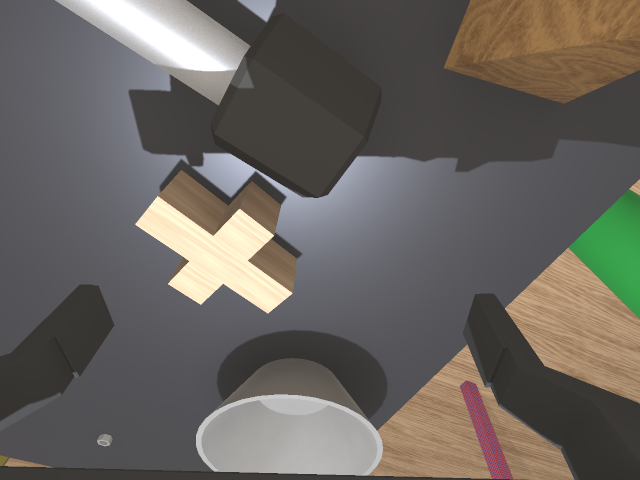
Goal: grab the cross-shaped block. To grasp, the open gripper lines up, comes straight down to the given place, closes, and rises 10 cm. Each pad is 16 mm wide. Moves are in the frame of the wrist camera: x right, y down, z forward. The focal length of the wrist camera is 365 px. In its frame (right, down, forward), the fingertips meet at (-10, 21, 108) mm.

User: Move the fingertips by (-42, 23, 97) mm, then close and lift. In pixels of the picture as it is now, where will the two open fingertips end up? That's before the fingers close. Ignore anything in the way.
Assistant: (133, 316) and (323, 320)

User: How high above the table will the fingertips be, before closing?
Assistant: 21 mm

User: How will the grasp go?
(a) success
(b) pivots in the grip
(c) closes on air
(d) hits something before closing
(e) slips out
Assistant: c

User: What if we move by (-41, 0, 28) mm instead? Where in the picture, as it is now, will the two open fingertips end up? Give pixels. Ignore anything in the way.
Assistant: (42, 292) and (327, 298)

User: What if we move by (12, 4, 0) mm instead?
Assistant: (146, 317) and (507, 326)

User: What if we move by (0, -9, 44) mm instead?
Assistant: (168, 265) and (425, 271)

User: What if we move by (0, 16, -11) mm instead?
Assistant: (82, 374) and (485, 384)
